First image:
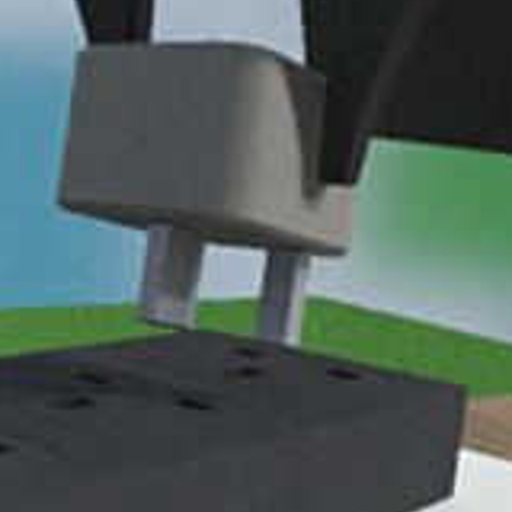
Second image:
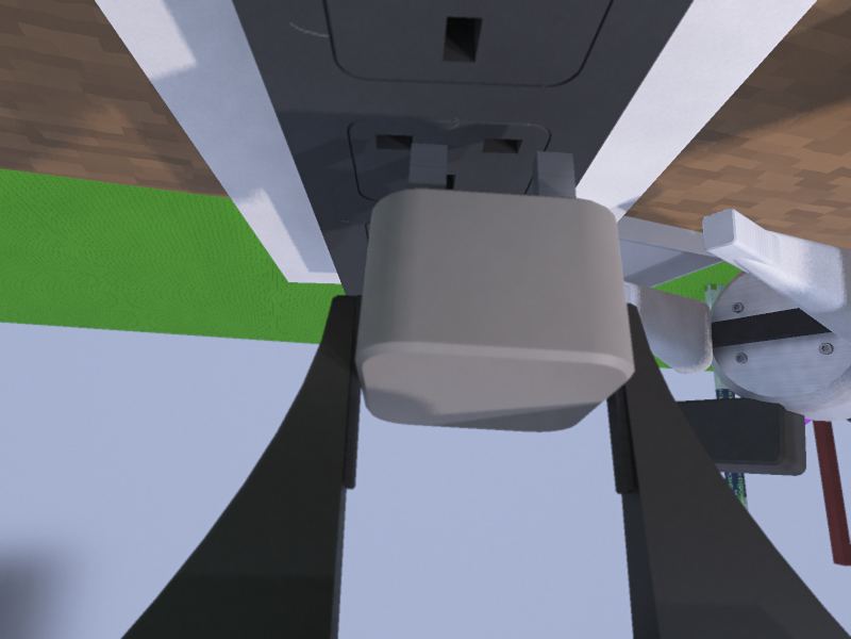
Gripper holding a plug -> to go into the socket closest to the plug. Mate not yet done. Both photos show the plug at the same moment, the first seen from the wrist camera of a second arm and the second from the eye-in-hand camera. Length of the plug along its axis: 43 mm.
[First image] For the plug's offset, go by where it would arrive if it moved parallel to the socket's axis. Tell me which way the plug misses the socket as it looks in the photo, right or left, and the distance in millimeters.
Right, 13.1 millimeters
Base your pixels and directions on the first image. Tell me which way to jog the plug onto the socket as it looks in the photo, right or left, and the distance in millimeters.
Left, 13.1 millimeters
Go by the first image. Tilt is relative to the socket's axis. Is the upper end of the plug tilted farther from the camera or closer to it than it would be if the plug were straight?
farther
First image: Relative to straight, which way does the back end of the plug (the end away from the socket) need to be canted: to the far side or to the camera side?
Camera side
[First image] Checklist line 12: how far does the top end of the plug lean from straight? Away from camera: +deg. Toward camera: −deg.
10°
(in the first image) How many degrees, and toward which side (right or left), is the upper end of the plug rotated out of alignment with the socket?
5° to the right
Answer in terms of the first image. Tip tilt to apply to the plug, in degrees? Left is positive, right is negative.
-5°
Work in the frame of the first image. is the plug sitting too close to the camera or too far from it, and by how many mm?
too far from the camera, 5.2 mm
